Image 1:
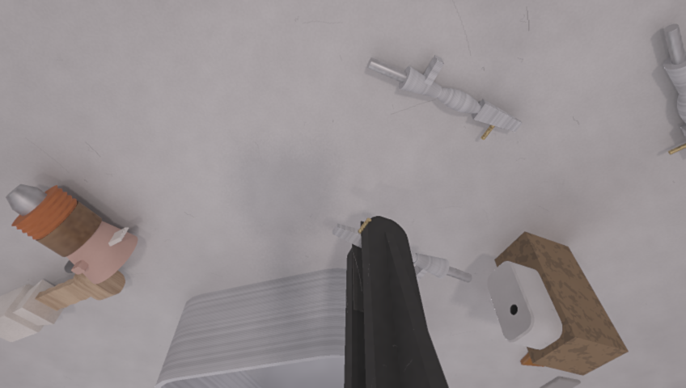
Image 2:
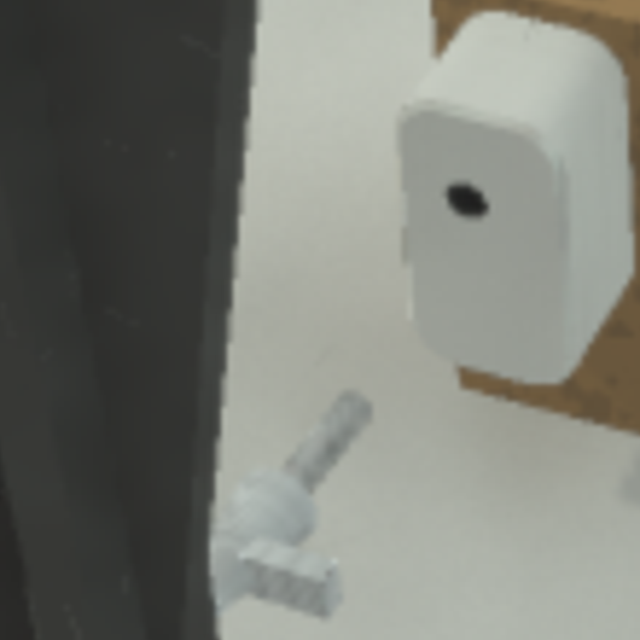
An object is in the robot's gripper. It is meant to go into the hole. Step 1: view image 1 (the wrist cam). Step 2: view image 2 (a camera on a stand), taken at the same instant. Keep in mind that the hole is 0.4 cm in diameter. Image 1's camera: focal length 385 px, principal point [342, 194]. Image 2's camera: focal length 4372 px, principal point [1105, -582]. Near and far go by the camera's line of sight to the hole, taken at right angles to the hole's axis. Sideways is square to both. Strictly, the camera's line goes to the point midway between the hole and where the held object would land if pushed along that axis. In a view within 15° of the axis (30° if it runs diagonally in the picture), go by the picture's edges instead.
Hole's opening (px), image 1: [513, 309]
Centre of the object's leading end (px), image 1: [469, 278]
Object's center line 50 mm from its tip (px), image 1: [355, 236]
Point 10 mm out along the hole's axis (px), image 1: [492, 303]
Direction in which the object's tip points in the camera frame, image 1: [0.89, 0.36, 0.29]
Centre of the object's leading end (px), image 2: [356, 405]
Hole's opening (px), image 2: [466, 200]
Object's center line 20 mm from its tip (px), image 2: [232, 561]
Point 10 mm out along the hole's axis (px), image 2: [417, 272]
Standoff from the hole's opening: 19.8 mm
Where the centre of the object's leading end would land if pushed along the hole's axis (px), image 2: [454, 260]
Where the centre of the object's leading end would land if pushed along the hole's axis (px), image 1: [510, 290]

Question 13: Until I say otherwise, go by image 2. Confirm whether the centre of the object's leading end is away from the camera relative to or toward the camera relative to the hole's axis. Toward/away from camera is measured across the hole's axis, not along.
Away

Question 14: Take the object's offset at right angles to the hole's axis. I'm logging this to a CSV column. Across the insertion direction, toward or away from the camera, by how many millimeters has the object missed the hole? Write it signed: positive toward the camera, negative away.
-7.6

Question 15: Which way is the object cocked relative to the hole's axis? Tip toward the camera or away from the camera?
Toward

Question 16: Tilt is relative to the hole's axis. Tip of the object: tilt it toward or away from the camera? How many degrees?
Away, 2°

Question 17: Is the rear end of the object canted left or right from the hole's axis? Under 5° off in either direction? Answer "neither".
neither

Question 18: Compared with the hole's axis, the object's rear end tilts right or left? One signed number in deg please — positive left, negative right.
+4
